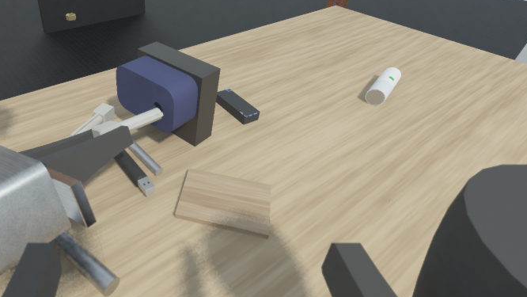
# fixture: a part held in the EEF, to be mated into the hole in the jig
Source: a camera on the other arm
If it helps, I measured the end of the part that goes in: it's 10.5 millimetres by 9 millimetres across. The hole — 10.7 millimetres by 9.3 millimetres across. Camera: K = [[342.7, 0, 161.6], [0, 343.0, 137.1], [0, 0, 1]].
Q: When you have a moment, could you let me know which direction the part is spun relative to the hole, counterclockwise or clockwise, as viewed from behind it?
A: Counterclockwise
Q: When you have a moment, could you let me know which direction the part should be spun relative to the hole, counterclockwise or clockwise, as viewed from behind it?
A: Clockwise
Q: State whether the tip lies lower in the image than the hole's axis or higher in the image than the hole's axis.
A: lower
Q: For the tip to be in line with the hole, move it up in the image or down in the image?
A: up
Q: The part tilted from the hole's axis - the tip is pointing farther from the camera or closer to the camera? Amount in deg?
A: 1.5° closer
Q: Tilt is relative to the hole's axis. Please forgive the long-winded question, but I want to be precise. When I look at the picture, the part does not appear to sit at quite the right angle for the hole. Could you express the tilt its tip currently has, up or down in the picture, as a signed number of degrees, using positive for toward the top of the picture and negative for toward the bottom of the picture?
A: -5.8°
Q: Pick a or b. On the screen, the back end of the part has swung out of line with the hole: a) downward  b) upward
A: b
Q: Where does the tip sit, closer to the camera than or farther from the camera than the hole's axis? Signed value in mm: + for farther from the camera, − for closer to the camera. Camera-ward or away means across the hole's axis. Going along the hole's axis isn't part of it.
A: -4
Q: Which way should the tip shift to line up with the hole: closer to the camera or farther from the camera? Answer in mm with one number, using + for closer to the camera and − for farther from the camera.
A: -4
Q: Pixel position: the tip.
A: (158,113)
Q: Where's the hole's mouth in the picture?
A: (157,107)
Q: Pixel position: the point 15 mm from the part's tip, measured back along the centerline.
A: (142,119)
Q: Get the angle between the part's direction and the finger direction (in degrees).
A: 6.0
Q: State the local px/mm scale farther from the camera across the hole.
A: 0.8
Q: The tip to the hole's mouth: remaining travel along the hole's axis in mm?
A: 5 mm
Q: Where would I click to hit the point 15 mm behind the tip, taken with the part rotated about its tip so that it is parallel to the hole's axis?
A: (143,121)
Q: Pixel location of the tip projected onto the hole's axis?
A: (152,110)
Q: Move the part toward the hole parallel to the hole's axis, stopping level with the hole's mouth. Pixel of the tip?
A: (163,110)
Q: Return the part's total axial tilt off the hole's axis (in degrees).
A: 6.0
